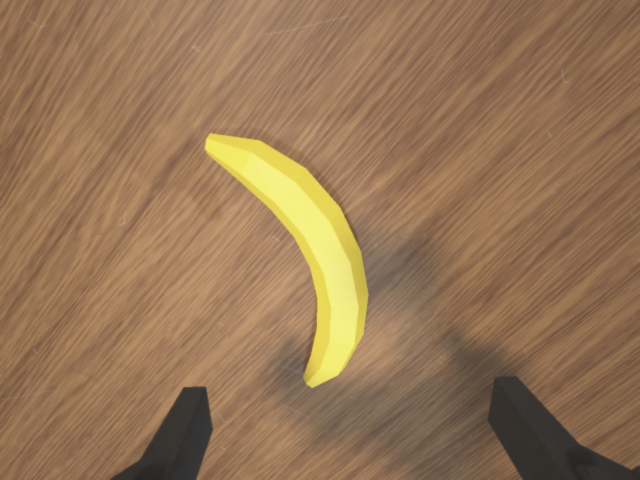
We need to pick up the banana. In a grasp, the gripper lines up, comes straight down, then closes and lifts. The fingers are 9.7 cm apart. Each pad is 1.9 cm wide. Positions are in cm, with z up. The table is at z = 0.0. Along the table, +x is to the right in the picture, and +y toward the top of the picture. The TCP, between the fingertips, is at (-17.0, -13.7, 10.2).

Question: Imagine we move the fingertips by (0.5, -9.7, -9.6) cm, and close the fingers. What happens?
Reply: The fingers miss it, and close on air.
